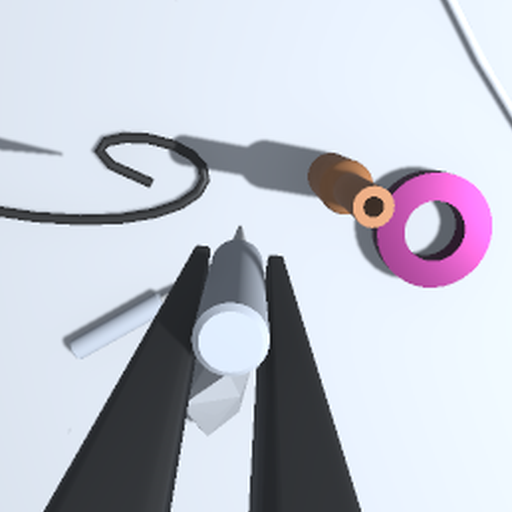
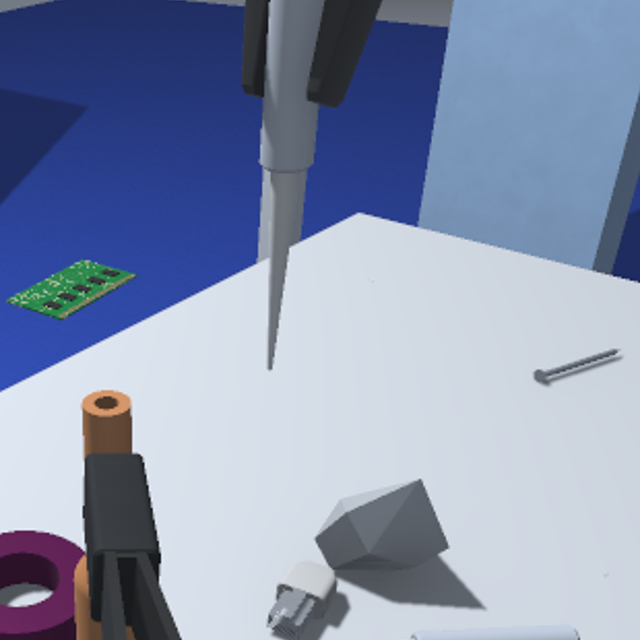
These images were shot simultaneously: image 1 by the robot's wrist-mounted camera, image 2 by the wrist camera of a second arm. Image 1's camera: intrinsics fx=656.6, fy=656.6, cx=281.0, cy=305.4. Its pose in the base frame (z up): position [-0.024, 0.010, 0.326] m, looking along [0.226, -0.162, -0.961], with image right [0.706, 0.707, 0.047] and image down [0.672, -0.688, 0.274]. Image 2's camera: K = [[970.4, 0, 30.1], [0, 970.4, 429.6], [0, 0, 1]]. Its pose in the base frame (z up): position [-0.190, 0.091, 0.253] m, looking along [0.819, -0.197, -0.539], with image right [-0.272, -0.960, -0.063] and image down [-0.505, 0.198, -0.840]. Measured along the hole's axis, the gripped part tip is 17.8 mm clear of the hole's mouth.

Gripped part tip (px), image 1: (240, 227)
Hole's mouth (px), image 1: (373, 207)
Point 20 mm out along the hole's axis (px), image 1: (386, 215)
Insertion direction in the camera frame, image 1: [-0.05, -0.27, 0.96]
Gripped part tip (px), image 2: (269, 369)
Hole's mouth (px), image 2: (106, 402)
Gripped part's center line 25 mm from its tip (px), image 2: (277, 273)
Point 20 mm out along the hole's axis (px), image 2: (105, 336)
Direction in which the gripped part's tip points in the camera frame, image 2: [0.06, 0.84, 0.54]
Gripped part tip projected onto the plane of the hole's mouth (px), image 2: (264, 430)
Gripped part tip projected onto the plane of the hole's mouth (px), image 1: (241, 218)
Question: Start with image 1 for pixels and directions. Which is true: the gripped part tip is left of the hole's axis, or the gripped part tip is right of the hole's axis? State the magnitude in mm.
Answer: Left, 42.4 mm
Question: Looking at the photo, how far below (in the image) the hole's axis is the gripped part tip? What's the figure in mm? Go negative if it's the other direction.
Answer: 3.4
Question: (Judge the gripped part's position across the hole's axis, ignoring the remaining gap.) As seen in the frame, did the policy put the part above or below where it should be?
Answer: Below
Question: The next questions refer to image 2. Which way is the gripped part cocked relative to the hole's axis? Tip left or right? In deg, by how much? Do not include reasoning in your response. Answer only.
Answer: 0°
